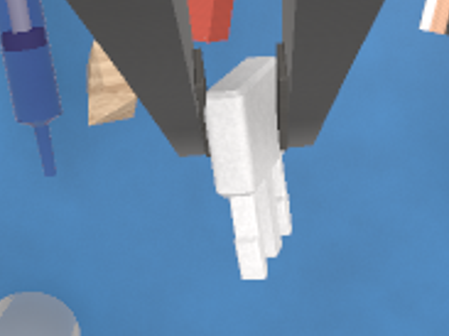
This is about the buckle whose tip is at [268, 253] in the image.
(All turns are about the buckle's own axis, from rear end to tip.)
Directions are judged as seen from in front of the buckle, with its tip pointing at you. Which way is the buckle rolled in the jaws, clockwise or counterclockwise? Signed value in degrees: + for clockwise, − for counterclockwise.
-18
